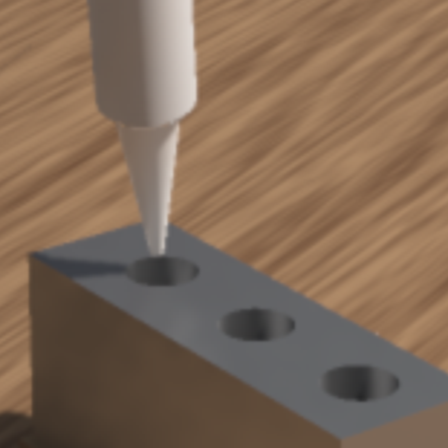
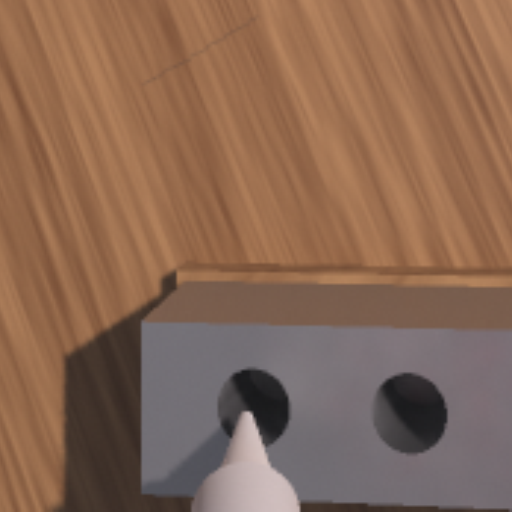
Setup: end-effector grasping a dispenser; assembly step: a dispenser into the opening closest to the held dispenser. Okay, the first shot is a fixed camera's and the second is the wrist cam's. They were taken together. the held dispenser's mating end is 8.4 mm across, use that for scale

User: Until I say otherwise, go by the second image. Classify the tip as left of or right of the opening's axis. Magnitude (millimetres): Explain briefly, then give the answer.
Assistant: Tip at (246, 417), opening at (253, 408)
Gap along the axis ≈ 2.6 mm
Pushed straight in, it lands at (250, 412)
Its miss has a component of 3.5 px left
Scale that way ≈ 7.89 px/mm
Offset = 3.5 / 7.89 = 0.4 mm
=> 0.4 mm left
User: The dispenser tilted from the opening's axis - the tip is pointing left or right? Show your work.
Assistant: Tip at (246, 417)
20 mm back along its center line: (245, 501)
If it were straight, that would be at (214, 467)
The difference has a component of 30.2 px right
At about 8.81 px/mm, that's 30.2 / 8.81 = 3.4 mm
Its tail end leans asin(3.4 / 20) = 10° that way, so its tip points left
=> Left
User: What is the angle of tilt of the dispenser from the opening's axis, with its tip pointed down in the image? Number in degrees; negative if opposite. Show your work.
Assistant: Tip at (246, 417)
20 mm back along its center line: (245, 501)
If it were straight, that would be at (214, 467)
The difference has a component of 34.4 px down in the image
At about 9.67 px/mm, that's 34.4 / 9.67 = 3.6 mm
Its tail end leans asin(3.6 / 20) = 10° that way, so its tip points up in the image
=> -10
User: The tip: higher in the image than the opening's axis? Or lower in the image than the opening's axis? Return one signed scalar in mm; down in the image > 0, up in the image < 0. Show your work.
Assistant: Tip at (246, 417), opening at (253, 408)
Gap along the axis ≈ 2.6 mm
Pushed straight in, it lands at (250, 412)
Its miss has a component of 3.9 px down in the image
Scale that way ≈ 8.58 px/mm
Offset = 3.9 / 8.58 = 0.5 mm
=> +0.5
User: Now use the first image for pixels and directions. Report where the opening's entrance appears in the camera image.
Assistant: (162, 271)
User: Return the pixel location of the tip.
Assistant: (156, 252)
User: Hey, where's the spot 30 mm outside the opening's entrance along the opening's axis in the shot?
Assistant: (160, 43)
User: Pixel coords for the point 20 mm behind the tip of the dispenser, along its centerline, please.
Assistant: (147, 120)
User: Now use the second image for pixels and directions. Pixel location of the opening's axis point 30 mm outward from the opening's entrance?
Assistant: (205, 483)
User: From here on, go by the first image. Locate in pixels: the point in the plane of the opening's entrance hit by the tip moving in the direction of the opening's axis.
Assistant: (156, 271)
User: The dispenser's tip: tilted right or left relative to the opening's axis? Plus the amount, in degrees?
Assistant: 3° right
